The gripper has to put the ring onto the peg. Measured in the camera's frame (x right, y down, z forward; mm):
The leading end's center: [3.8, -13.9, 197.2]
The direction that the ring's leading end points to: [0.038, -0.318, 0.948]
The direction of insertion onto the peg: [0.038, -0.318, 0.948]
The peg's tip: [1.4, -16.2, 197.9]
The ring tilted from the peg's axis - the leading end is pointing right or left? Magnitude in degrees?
0 degrees
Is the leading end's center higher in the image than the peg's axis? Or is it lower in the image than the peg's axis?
Lower
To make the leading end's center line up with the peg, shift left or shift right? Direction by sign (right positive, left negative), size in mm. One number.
-2.5
